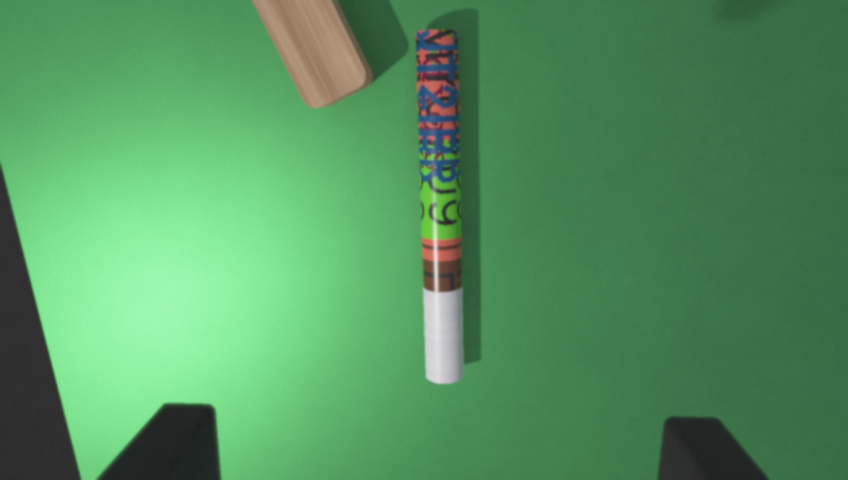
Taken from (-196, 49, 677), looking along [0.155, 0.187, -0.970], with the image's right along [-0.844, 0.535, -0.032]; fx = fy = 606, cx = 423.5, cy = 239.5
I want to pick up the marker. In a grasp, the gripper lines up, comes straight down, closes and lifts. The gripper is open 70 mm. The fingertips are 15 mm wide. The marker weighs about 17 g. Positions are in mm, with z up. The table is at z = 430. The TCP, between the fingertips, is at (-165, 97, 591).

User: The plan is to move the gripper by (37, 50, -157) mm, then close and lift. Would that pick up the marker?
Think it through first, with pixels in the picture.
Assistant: Open fingertips: (349, 370) and (509, 375)
Their height above the table: 4 mm
Way in: clear.
The fingers overlap it by 12 mm from their tips.
Width at the pads: 15 mm
Once gripped, the pads press on it head-on.
Weight: about 17 g
Center of mass: (441, 215), 68 mm horizontally from the middle of where it's gripped
The pads can hold that.
Answer: Yes.
